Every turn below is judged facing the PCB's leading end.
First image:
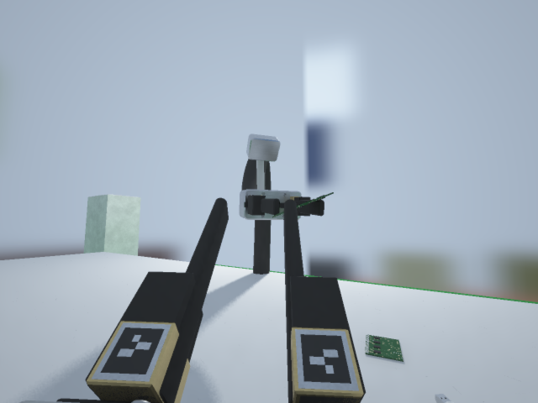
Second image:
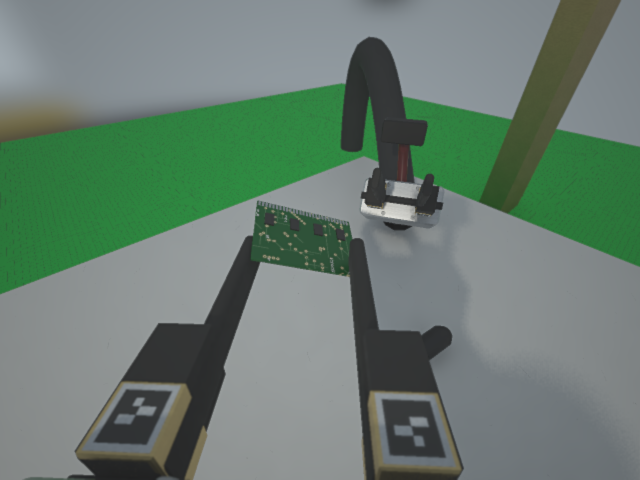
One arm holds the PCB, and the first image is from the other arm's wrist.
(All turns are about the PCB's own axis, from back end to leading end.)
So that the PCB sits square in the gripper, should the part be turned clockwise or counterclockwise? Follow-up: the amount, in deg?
Clockwise, 21°
